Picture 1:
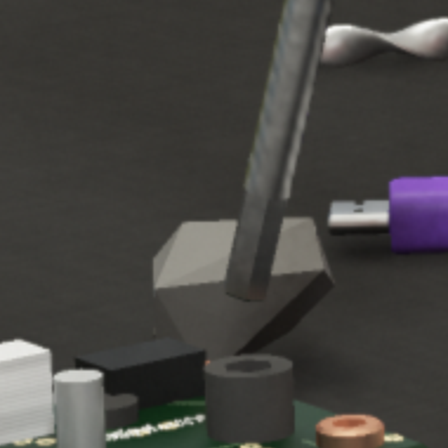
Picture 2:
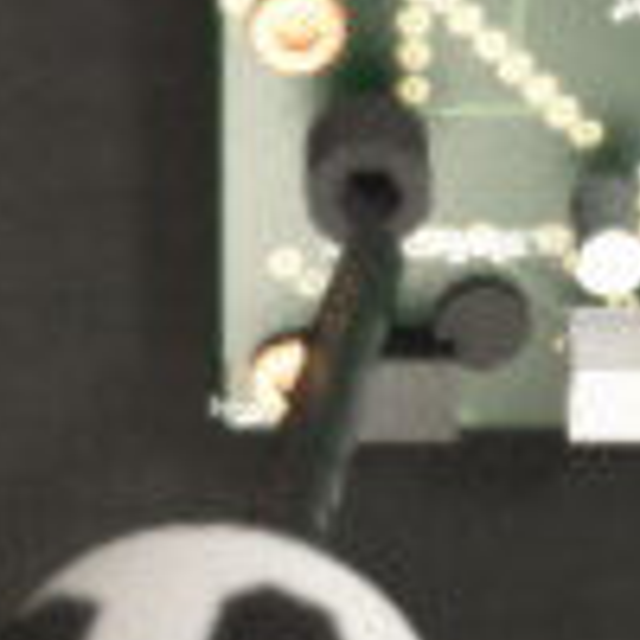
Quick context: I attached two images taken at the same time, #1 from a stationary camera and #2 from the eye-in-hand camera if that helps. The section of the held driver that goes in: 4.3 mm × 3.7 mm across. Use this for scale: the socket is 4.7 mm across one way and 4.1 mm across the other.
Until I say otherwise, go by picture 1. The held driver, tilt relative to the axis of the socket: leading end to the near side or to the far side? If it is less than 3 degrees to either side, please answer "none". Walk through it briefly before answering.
If it were straight, the held driver would be seen about 76° from end-on
It's seen about 69° from end-on
Its rear end leans 76 - 69 = 7° to the near side, so its leading end points to the far side
Answer: Far side
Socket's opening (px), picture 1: (248, 366)
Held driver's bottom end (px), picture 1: (244, 293)
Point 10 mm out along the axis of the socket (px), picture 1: (243, 257)
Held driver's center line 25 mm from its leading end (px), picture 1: (302, 30)
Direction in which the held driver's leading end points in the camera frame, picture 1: [-0.19, 0.86, 0.48]
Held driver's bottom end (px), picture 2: (372, 256)
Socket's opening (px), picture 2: (369, 197)
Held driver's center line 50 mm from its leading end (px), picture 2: (271, 570)
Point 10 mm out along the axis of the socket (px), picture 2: (373, 284)
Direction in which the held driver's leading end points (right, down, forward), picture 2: [0.13, -0.44, 0.89]
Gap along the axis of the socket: 6.7 mm
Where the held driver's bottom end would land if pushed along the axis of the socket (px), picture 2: (369, 199)
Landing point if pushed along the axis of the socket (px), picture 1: (247, 365)
